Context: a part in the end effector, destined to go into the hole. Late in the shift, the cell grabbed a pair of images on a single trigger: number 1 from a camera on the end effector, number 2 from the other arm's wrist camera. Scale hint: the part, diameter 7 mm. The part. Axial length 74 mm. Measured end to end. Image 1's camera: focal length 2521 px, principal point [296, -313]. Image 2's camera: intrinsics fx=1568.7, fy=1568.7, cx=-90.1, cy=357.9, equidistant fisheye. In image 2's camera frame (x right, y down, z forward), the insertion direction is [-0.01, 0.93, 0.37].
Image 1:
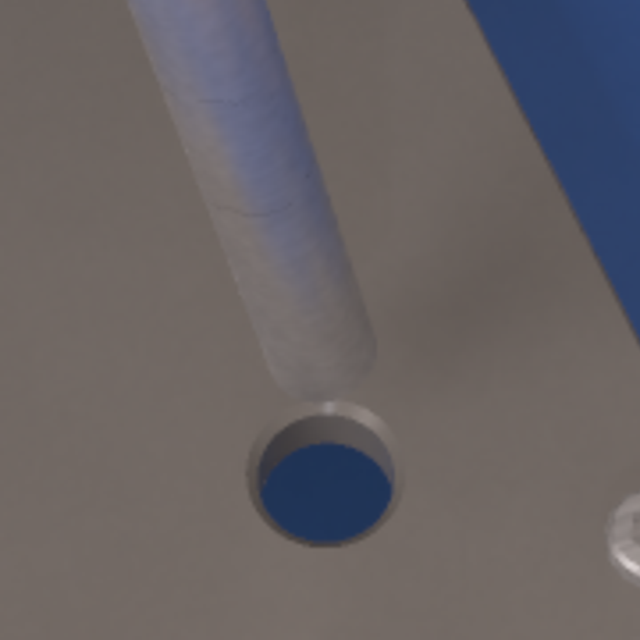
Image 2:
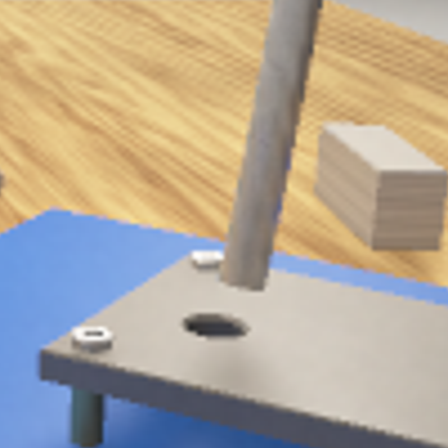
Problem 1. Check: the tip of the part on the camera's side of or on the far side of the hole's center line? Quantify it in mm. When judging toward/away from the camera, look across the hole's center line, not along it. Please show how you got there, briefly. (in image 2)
Image 2: tip at [241, 283], hole at [215, 325]
Image 1: tip at [323, 352], hole at [325, 472]
Let g be the gap along the axis, d the offset away from image 2's camera, and s the offset to the right in image 2
s ≈ 3.2 mm
In image 2 it looks 6.4 mm out along the axis: 0.94 g + 0.35 d = 6.4
In image 1 it looks 0.1 mm across the axis (right is positive): -0.79 d - 0.61 s = 0.1
Solving: g = 7.8 mm, d = -2.6 mm
Answer: camera's side, 2.6 mm
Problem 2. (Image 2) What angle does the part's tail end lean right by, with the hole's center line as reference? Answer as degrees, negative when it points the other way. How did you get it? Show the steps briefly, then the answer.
Tip at [241, 283]
30 mm back along its center line: [282, 80]
If it were straight, that would be at [258, 80]
The difference has a component of 24.8 px right
At about 7.1 px/mm, that's 24.8 / 7.1 = 3.5 mm
Its tail end leans asin(3.5 / 30) = 7° that way, so its tip points left
Answer: 7
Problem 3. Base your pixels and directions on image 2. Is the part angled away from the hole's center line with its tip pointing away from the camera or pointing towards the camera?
towards
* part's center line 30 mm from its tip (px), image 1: [223, 74]
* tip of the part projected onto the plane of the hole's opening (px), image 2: [236, 334]
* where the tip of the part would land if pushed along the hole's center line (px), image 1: [325, 413]
